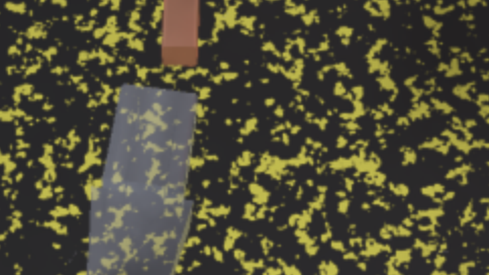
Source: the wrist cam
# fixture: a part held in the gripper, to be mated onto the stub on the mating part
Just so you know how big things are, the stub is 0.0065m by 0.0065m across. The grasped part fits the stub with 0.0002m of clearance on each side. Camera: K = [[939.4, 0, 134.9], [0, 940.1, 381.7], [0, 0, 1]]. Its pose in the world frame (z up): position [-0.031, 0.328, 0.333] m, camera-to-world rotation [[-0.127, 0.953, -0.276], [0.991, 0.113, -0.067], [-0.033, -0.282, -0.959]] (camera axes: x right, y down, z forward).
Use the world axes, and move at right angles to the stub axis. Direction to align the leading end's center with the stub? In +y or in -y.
+y
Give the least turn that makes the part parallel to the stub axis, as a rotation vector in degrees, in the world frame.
[-1, 12, 6]
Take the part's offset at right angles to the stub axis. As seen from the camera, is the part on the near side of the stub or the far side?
near
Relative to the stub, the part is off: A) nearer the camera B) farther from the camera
A
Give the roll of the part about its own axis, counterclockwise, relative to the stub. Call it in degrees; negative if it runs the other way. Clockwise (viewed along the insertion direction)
-4
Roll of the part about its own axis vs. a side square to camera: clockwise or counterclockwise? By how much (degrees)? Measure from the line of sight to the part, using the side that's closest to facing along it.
counterclockwise, 4 degrees
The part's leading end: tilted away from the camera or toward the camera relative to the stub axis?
away
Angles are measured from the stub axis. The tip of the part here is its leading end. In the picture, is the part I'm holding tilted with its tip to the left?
No
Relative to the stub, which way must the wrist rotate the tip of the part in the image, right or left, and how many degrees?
Left, 6 degrees
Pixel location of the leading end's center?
(158, 113)
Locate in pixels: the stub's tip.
(179, 56)
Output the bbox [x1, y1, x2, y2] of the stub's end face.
[161, 46, 197, 66]
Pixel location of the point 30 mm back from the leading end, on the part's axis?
(132, 255)
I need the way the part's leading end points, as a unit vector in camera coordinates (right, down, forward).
[0.15, -0.90, 0.40]
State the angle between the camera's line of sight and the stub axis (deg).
58 degrees
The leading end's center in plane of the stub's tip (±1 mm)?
no
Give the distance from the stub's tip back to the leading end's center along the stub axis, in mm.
13 mm
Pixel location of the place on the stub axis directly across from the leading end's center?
(177, 121)
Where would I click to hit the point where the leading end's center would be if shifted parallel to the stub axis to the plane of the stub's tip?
(161, 47)
